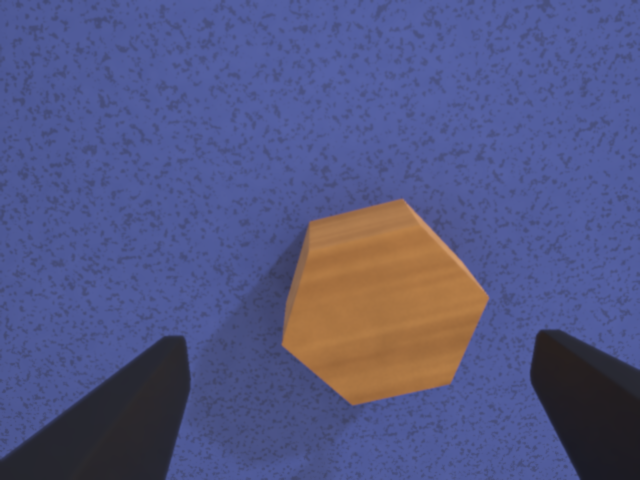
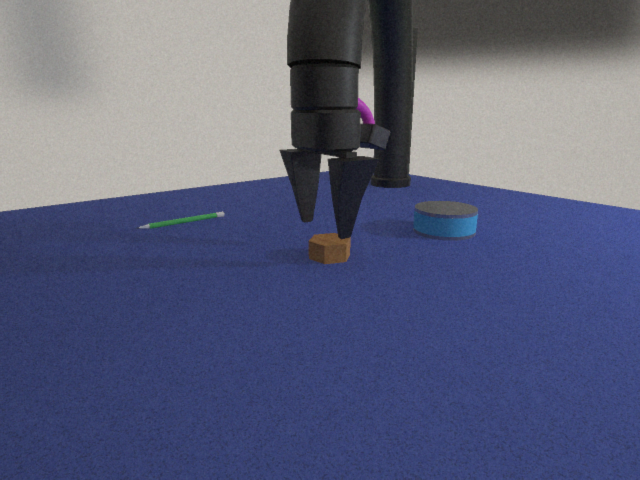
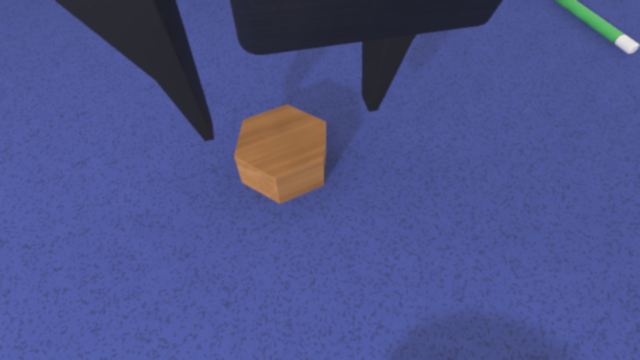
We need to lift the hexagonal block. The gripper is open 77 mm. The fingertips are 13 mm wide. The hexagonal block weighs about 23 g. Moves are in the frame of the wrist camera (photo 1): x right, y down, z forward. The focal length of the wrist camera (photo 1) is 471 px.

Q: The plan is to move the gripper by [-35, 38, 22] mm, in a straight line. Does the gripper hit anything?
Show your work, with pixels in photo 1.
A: Path of the gripper's tip: [361, 357] to [225, 477]
Height above the table: 33 mm to 25 mm
Nothing is in the way.
Answer: No

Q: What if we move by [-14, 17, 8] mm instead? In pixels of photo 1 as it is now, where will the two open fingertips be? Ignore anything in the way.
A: [136, 423] and [458, 417]

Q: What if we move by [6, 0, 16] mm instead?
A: [228, 344] and [528, 339]

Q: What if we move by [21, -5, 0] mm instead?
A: [283, 338] and [627, 332]

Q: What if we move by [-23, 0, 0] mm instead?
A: [83, 360] and [428, 354]
